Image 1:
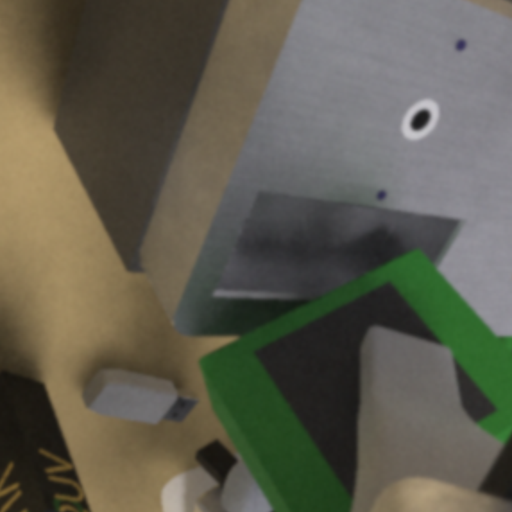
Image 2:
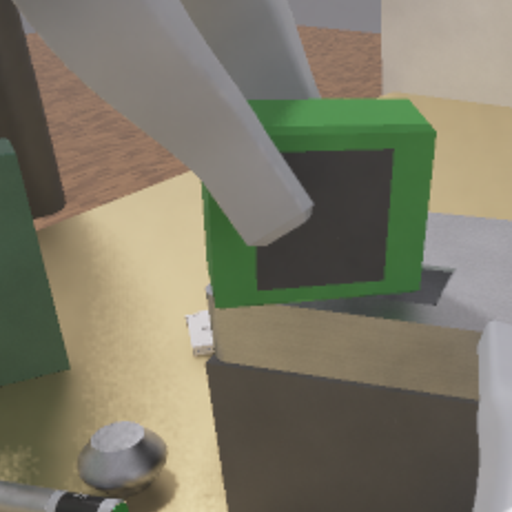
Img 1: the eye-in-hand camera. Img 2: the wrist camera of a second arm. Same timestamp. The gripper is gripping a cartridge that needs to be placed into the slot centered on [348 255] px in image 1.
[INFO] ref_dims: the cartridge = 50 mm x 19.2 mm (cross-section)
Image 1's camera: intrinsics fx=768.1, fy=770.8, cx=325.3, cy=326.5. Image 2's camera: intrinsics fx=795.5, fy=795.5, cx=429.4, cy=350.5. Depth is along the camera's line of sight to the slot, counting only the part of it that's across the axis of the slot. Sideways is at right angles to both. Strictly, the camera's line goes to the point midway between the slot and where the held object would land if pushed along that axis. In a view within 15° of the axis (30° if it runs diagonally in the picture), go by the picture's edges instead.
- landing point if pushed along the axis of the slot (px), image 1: (303, 312)
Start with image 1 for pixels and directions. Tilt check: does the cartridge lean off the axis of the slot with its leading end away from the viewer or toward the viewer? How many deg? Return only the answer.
toward, 7°
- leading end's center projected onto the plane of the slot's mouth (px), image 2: (314, 296)
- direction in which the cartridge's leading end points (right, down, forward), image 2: [-0.10, 0.81, 0.58]
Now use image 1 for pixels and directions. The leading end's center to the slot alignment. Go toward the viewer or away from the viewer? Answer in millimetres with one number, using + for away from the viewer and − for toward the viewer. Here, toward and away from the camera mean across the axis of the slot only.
-5.8
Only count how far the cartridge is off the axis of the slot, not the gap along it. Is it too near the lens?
No
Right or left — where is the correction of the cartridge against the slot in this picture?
Right
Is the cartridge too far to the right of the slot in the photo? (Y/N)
N
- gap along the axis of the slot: 3.9 mm
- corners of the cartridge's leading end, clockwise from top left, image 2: (213, 273), (394, 260), (412, 292), (221, 309)
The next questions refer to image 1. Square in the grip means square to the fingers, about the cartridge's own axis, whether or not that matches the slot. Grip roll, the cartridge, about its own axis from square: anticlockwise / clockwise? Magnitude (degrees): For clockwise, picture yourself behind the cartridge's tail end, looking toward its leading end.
anticlockwise, 29°
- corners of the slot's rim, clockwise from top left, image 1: (260, 195), (462, 222), (415, 300), (217, 293)
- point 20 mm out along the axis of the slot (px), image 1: (401, 319)
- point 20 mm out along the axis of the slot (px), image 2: (346, 203)
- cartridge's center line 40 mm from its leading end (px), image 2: (316, 129)
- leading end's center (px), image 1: (311, 325)
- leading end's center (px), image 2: (313, 282)
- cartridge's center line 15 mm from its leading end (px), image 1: (351, 378)
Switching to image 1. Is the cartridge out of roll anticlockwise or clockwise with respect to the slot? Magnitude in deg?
anticlockwise, 33°
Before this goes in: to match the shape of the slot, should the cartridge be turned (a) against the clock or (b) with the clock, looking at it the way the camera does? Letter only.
b
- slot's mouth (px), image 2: (349, 274)
